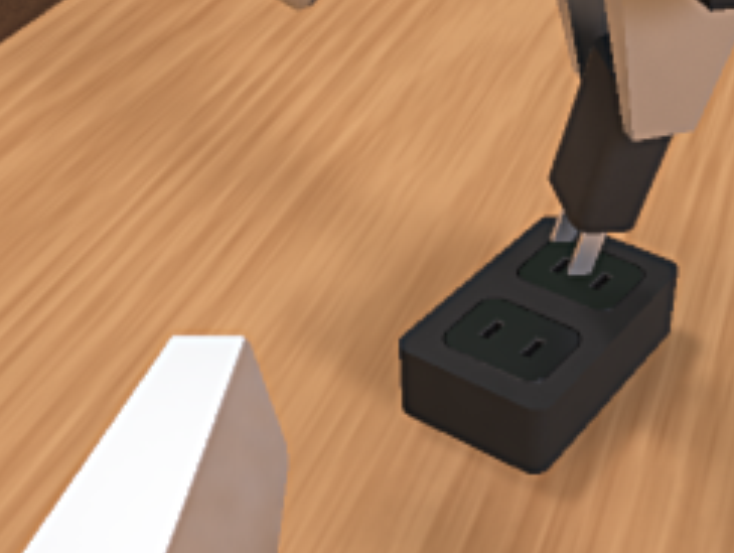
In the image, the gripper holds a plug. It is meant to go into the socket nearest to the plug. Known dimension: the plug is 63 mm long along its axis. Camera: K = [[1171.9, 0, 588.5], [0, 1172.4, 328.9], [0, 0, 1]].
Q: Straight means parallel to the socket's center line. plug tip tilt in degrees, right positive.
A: -13

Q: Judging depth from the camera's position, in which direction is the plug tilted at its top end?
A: Toward the camera's position

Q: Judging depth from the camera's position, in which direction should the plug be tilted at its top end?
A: Away from the camera's position

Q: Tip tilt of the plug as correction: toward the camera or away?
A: As correction, the tip should be tilted 6° toward the camera.

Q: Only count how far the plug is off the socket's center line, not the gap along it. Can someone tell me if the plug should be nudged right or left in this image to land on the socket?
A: It should be nudged right.

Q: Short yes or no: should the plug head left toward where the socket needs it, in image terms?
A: No

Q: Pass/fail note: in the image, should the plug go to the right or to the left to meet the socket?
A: To the right

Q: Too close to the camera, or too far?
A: Too close.

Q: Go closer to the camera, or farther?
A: Farther.

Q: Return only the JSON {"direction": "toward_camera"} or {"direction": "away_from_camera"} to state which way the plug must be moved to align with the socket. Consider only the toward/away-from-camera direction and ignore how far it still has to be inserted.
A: {"direction": "away_from_camera"}

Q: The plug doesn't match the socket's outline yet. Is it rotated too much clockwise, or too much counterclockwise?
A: It's rotated too much clockwise.

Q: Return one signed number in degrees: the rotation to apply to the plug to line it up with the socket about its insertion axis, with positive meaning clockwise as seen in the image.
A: -36

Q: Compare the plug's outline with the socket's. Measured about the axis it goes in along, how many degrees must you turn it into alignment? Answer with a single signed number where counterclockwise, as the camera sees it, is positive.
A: +36 degrees
